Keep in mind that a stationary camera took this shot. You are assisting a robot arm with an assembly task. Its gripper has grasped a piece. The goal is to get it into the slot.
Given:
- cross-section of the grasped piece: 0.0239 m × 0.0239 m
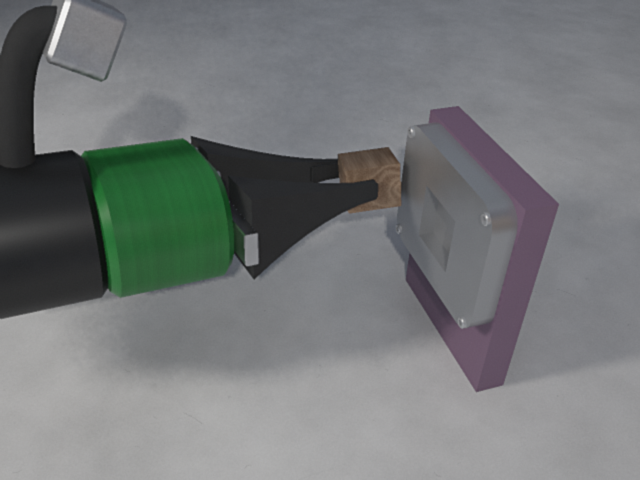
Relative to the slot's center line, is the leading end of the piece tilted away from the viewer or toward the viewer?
toward
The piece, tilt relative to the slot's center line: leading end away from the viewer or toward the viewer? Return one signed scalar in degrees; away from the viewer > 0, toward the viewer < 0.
-10
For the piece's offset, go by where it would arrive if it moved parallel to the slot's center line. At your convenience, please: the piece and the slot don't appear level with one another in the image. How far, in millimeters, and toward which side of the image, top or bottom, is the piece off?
Toward the top, 29.5 mm
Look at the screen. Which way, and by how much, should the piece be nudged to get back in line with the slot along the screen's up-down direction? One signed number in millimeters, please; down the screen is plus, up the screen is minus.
+29.5 mm
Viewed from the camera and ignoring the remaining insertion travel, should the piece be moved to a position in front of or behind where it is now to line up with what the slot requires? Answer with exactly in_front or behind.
in_front
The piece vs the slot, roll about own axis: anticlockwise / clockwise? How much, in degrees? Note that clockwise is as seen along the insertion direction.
anticlockwise, 11°
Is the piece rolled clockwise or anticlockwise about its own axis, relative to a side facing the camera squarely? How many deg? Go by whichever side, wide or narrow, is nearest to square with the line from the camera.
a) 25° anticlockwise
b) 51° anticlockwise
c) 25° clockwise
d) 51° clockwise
c
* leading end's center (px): (395, 176)
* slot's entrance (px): (435, 228)
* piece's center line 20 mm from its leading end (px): (357, 181)
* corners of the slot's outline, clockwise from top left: (426, 185), (455, 221), (445, 272), (418, 234)
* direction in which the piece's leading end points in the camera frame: [0.99, -0.15, 0.09]
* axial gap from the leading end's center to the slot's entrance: 2.7 mm
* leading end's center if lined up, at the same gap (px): (430, 229)
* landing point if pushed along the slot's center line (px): (399, 175)
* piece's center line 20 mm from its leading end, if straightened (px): (359, 181)
